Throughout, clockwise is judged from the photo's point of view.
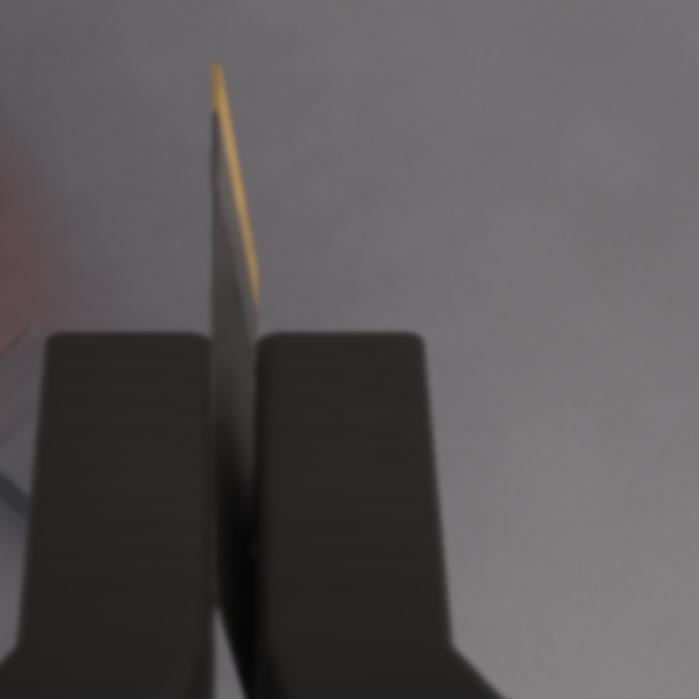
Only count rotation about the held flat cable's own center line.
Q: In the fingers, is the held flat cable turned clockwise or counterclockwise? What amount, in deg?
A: counterclockwise, 8°
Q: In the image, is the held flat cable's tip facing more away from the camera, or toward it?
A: away
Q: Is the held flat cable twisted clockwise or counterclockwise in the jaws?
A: counterclockwise
